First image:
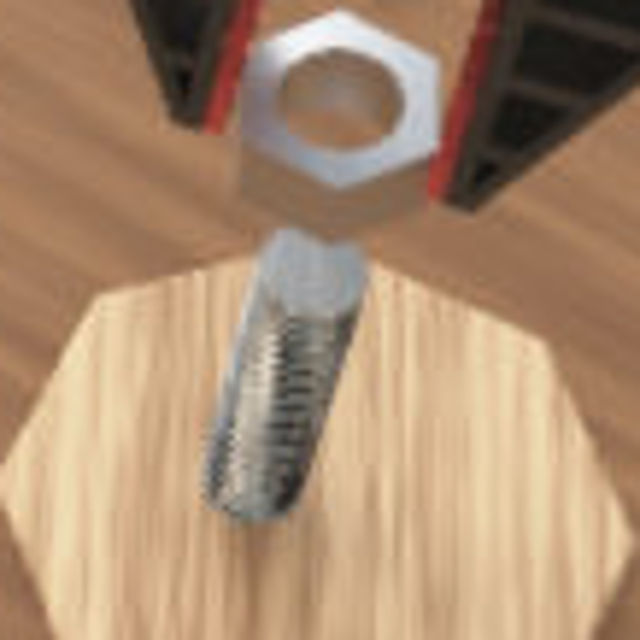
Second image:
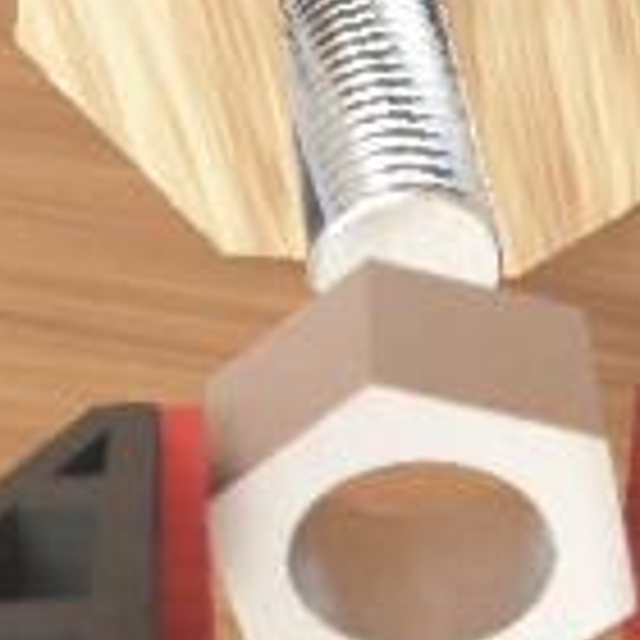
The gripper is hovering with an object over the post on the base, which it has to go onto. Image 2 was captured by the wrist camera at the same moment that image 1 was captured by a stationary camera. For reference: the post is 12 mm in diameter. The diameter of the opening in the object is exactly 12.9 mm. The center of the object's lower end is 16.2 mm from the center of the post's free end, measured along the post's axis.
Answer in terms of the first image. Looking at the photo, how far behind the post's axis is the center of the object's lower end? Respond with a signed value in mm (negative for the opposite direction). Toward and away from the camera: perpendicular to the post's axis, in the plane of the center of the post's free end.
+2.5
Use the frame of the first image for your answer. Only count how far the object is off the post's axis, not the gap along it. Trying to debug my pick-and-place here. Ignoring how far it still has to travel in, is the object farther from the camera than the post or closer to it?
Farther
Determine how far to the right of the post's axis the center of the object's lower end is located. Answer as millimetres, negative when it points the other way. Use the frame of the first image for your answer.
-1.5
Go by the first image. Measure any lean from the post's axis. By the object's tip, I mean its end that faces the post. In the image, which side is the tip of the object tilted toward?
Right
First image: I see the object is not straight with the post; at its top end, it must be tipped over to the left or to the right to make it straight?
It must be tipped to the right.
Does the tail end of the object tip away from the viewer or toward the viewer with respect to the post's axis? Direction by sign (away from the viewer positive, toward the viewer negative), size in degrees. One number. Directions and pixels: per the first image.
+2
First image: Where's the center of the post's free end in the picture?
(314, 268)
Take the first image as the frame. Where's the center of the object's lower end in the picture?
(331, 159)
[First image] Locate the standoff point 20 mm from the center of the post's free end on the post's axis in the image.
(345, 163)
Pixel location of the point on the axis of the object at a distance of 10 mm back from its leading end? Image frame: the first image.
(340, 100)
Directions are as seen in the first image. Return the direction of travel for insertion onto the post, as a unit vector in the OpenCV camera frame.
[-0.06, 0.55, 0.84]
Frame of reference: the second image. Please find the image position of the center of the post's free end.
(407, 274)
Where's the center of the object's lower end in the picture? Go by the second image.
(414, 424)
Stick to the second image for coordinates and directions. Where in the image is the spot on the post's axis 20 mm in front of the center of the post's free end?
(450, 507)
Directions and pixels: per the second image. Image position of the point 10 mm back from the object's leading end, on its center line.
(421, 558)
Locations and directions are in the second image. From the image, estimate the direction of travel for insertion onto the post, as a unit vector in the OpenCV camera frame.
[-0.05, -0.68, 0.73]
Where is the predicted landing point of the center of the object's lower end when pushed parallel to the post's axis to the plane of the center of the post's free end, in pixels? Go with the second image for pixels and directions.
(383, 240)
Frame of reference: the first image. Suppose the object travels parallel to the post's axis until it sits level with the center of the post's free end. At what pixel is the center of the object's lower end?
(306, 244)
